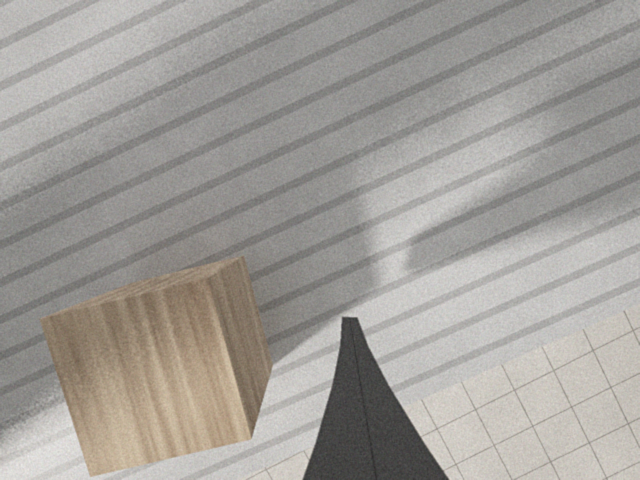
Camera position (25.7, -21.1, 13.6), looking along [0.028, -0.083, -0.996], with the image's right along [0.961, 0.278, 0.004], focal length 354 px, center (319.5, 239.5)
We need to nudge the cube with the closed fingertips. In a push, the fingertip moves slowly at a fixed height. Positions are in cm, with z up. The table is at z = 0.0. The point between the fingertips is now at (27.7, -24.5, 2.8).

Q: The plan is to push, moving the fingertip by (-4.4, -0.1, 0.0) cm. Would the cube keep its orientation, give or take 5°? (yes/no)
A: no

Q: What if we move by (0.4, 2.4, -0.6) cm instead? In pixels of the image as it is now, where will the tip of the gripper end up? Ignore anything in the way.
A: (379, 258)

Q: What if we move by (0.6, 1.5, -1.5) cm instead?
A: (374, 282)
